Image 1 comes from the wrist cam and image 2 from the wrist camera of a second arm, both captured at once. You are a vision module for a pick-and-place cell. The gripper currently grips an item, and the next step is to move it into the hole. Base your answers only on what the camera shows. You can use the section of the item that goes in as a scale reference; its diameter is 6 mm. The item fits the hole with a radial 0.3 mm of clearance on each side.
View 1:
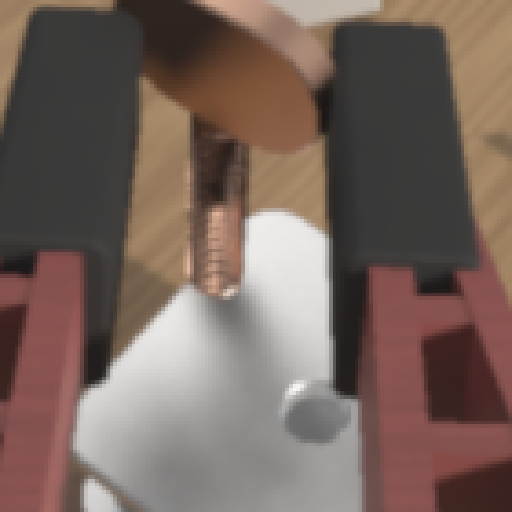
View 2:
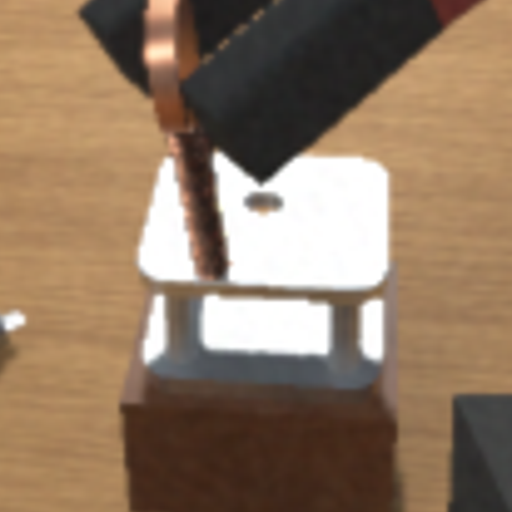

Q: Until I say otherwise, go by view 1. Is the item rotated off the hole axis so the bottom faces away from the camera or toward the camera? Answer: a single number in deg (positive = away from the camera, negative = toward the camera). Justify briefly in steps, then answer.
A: Bottom at [215, 274]
30 mm back along its center line: [222, 91]
If it were straight, that would be at [203, 119]
The difference has a component of 28.9 px away from the camera
At about 9.28 px/mm, that's 28.9 / 9.28 = 3.1 mm
Its upper end leans asin(3.1 / 30) = 6° that way, so its bottom points toward the camera
So: -6
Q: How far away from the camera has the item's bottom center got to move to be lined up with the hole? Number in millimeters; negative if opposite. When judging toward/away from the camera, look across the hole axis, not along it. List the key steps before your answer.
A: View 1: bottom at [215, 274], hole at [316, 412]
View 2: bottom at [213, 268], hole at [263, 202]
Let g be the gap along the axis, d the offset away from view 1's camera, and s the offset to the right in view 1
s ≈ -9.7 mm
In view 1 it looks 14.0 mm out along the axis: 0.4 g + 0.91 d + 0.06 s = 14.0
In view 2 it looks -9.4 mm out along the axis: 0.82 g - 0.34 d + 0.47 s = -9.4
Solving: g = 0.6 mm, d = 15.7 mm
So: -15.7
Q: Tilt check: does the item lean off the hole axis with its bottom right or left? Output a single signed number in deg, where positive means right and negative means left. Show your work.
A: Bottom at [215, 274]
30 mm back along its center line: [222, 91]
If it were straight, that would be at [203, 119]
The difference has a component of 20.1 px right
At about 11.05 px/mm, that's 20.1 / 11.05 = 1.8 mm
Its upper end leans asin(1.8 / 30) = 3° that way, so its bottom points left
So: -3
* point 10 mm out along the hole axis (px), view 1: [316, 370]
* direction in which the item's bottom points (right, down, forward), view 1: [-0.02, 0.67, 0.74]
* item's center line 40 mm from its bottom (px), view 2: [167, 18]
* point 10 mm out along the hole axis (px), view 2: [263, 146]
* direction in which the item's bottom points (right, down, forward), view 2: [0.15, 0.80, 0.58]
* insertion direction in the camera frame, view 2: [0.03, 0.81, 0.58]
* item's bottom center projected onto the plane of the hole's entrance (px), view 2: [213, 271]
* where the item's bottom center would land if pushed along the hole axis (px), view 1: [215, 277]
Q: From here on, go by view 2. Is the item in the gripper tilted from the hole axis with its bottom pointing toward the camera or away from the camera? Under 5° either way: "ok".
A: ok
